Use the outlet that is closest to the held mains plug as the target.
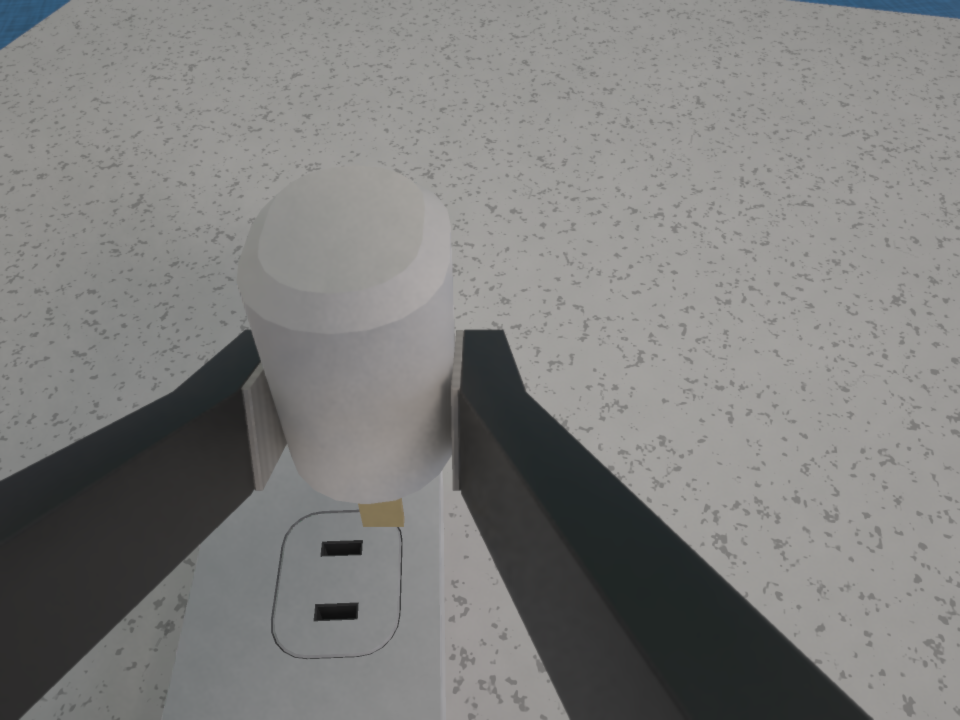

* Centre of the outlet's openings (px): (339, 579)
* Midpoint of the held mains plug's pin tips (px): (387, 489)
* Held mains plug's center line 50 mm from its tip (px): (346, 240)
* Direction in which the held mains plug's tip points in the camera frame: [0.00, 0.68, 0.73]
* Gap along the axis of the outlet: 29.6 mm
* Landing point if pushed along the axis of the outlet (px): (402, 570)
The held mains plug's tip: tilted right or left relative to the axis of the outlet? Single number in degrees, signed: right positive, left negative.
-0.6
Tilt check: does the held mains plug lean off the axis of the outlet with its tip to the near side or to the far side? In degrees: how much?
Near side, 2.1 deg
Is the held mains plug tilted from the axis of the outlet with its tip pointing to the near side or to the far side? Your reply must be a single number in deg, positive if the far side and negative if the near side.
-2.1
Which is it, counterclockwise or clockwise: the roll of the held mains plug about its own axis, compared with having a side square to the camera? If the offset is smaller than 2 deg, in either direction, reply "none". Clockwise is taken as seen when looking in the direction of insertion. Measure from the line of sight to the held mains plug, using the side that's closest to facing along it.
Clockwise
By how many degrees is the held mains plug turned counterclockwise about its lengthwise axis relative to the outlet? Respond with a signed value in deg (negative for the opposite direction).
-2.4
